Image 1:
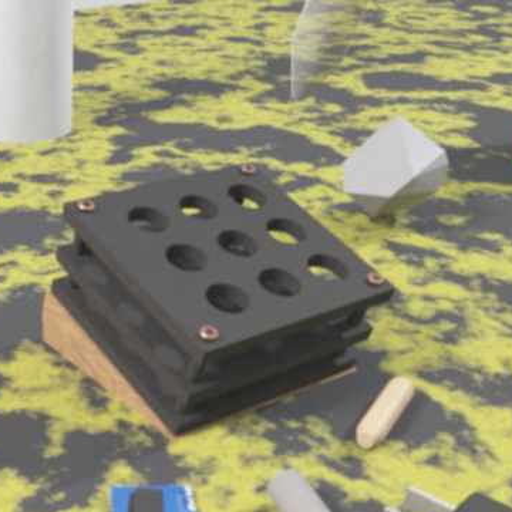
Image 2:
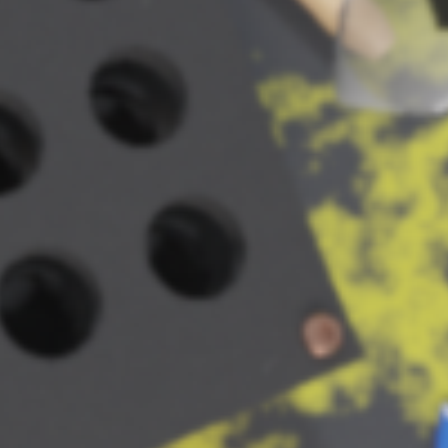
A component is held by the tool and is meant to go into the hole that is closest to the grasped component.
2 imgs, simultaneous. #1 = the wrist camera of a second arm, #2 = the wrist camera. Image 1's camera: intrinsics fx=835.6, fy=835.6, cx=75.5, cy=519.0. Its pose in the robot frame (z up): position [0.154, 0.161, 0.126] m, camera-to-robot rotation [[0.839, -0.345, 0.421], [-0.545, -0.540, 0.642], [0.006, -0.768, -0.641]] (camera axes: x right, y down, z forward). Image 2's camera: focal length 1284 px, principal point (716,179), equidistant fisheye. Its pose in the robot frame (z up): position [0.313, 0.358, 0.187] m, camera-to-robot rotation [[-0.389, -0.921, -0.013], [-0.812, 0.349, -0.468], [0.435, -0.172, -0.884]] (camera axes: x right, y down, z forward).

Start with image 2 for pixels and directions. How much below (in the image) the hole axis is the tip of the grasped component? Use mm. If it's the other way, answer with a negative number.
-1.0
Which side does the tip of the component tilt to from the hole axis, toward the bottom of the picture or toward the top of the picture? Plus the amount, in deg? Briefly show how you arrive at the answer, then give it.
Tip at (350,88)
10 mm back along its center line: (397,48)
If it were straight, that would be at (396,52)
The difference has a component of 4.5 px toward the top of the picture
At about 10.44 px/mm, that's 4.5 / 10.44 = 0.4 mm
Its back end leans asin(0.4 / 10) = 2° that way, so its tip points toward the bottom of the picture
Answer: down, 2°
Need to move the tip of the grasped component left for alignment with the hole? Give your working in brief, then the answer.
Tip at (350,88), hole at (196,247)
Gap along the axis ≈ 61.7 mm
Pushed straight in, it lands at (170,234)
Its miss has a component of 27.6 px left
Scale that way ≈ 7.03 px/mm
Offset = 27.6 / 7.03 = 3.9 mm
Answer: no
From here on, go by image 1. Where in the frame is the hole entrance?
(227,298)
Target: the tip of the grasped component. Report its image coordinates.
(297,98)
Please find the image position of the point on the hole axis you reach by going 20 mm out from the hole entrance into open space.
(247,243)
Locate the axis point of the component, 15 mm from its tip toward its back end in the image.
(322,38)
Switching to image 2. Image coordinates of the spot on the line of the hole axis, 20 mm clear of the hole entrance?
(243,212)
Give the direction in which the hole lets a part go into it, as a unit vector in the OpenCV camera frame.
[-0.63, 0.26, 0.73]
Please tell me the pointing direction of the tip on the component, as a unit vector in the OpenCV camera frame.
[-0.64, 0.30, 0.71]
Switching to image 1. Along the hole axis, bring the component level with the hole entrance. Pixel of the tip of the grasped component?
(229,290)
